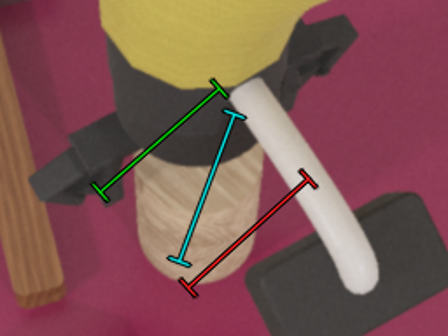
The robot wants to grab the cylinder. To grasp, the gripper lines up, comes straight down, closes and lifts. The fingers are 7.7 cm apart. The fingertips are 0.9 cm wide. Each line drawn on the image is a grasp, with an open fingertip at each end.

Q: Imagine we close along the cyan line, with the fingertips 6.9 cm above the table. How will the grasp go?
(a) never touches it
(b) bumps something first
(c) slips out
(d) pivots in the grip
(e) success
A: e
